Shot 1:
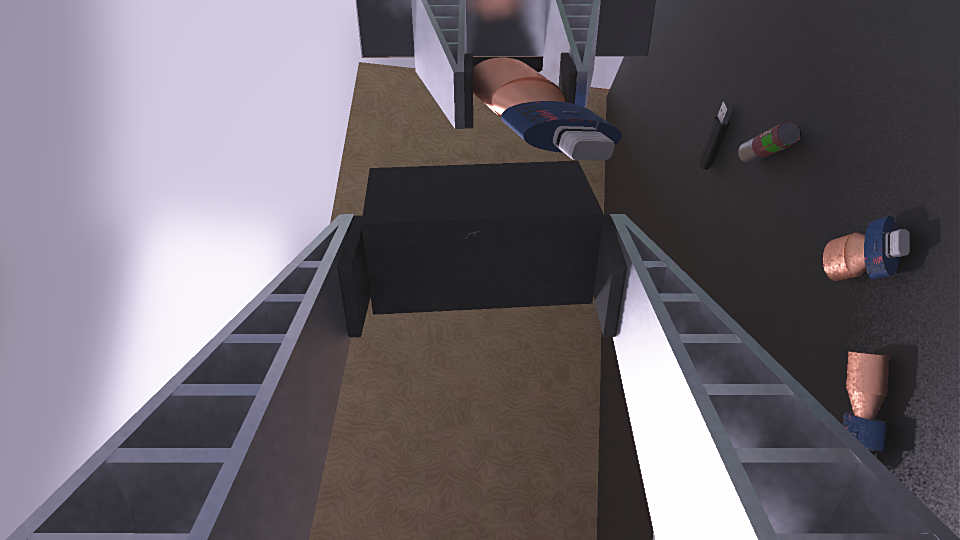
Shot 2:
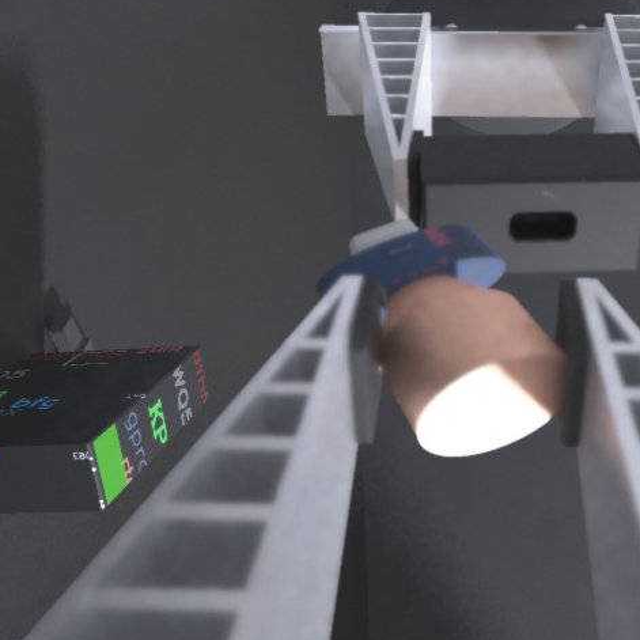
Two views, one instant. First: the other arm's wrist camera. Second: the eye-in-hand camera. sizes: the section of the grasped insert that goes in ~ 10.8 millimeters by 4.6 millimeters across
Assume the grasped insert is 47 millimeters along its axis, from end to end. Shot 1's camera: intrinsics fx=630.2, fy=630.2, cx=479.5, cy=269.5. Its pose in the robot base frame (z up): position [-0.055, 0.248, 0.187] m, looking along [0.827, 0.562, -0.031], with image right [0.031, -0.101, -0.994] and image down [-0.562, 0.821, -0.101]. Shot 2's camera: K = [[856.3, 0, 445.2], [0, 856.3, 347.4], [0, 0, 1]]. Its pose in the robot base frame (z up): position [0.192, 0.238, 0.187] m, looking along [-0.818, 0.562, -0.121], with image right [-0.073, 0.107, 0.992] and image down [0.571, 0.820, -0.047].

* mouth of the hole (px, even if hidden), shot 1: (468, 204)
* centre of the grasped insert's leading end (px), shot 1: (593, 150)
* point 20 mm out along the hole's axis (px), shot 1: (462, 161)
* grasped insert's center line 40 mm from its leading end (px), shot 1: (513, 89)
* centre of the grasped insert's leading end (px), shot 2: (381, 239)
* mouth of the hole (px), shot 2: (542, 226)
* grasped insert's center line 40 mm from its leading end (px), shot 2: (476, 372)
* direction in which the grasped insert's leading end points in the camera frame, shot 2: [-0.35, -0.51, 0.79]
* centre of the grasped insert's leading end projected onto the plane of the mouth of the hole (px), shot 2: (383, 205)
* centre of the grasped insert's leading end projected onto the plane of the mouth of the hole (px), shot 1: (608, 177)
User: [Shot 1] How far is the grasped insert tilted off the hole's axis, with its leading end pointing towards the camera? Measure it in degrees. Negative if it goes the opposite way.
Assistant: -7
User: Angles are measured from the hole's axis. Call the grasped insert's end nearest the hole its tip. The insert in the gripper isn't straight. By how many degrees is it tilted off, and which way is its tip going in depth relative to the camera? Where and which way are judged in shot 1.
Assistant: 7°, tip away from the camera
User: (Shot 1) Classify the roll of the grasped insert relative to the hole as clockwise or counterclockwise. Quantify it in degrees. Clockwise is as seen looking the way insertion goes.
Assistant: counterclockwise, 11°
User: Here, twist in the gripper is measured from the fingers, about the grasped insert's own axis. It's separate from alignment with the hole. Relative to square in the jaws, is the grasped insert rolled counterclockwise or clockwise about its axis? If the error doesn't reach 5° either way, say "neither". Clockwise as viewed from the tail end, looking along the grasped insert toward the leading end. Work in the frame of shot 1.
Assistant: counterclockwise
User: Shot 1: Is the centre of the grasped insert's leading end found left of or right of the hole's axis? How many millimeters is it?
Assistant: right, 27.7 mm
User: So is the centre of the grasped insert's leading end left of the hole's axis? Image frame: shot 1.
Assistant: no
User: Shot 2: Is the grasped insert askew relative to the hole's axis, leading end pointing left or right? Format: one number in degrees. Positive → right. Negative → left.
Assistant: -18
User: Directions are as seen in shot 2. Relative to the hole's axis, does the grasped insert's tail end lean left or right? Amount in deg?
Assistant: right, 18°
